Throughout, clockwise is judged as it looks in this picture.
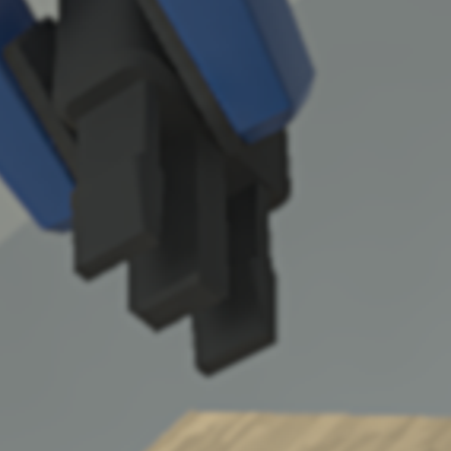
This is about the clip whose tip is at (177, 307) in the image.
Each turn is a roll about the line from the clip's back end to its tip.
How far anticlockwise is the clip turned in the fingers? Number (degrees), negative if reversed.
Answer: +4
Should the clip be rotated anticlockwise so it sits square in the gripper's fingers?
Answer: no
